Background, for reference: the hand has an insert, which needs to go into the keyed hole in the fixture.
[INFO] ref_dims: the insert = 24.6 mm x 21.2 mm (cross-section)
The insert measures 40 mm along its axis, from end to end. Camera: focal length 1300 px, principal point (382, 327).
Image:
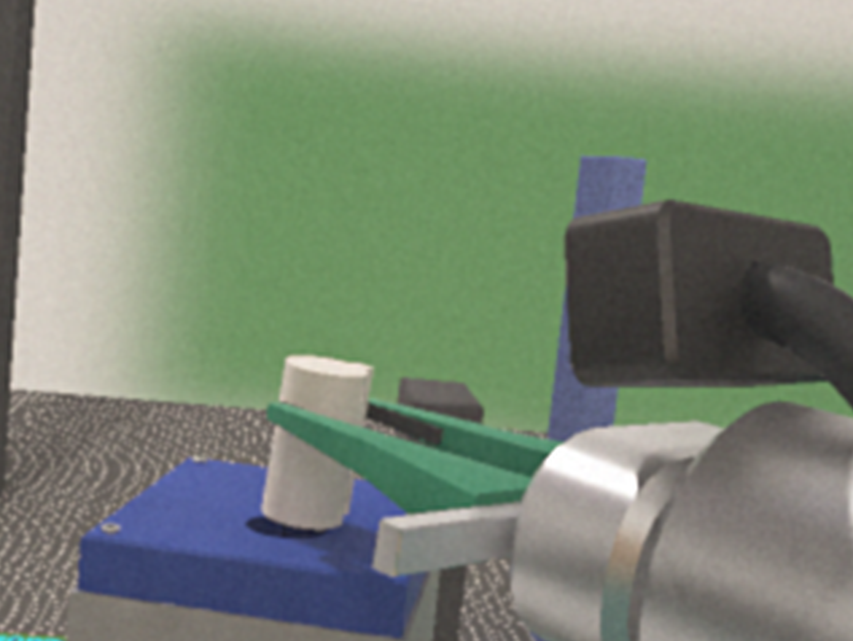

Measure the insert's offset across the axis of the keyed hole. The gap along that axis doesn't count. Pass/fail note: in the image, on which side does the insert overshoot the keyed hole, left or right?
Right
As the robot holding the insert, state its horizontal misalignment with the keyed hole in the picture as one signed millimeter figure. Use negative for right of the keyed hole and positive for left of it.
-4 mm
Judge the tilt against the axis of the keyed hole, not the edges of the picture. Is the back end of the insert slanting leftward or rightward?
It slants rightward.
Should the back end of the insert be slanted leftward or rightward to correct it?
It should be slanted leftward.
